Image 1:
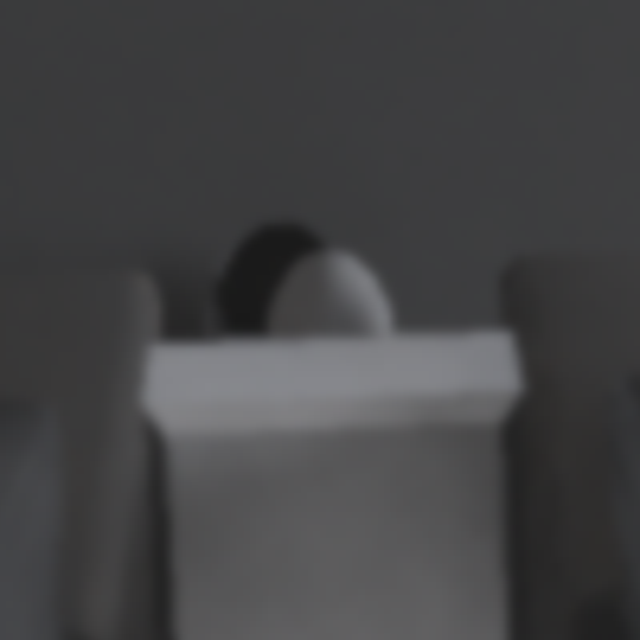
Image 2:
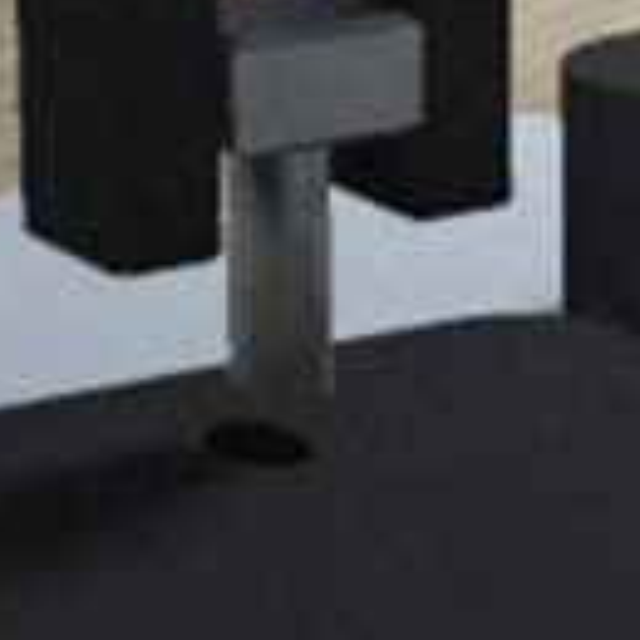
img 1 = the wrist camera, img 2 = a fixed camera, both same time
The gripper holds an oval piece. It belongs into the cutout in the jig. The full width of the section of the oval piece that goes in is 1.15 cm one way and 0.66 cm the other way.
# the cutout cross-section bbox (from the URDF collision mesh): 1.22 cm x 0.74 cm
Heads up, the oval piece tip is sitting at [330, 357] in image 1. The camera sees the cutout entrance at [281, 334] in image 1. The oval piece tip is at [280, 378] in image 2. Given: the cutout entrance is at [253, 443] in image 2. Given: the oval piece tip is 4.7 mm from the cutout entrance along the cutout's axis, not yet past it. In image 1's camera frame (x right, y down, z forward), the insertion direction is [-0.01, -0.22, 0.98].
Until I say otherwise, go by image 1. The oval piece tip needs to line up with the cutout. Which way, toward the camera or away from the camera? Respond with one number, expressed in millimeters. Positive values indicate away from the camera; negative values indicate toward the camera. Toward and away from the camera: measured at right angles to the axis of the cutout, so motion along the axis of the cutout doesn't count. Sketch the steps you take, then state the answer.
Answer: Image 1: tip at [330, 357], cutout at [281, 334]
Image 2: tip at [280, 378], cutout at [253, 443]
Let g be the gap along the axis, d the offset away from image 1's camera, and s the offset to the right in image 1
s ≈ 2.6 mm
In image 1 it looks 1.2 mm out along the axis: 0.32 g + 0.95 d - 0.02 s = 1.2
In image 2 it looks 4.9 mm out along the axis: 0.95 g - 0.29 d + 0.15 s = 4.9
Solving: g = 4.7 mm, d = -0.3 mm
Answer: 0.3
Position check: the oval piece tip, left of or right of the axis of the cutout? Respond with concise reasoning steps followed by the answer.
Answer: Tip at [330, 357], cutout at [281, 334]
Gap along the axis ≈ 4.7 mm
Pushed straight in, it lands at [329, 329]
Its miss has a component of 49.0 px right
Scale that way ≈ 18.91 px/mm
Offset = 49.0 / 18.91 = 2.6 mm
Answer: Right
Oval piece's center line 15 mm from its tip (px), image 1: [334, 461]
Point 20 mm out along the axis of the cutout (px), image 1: [279, 470]
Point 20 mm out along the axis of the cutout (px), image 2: [249, 193]
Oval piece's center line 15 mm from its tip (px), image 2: [277, 191]
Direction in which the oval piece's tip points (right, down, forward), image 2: [-0.01, 0.98, 0.20]
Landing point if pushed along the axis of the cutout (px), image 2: [281, 436]
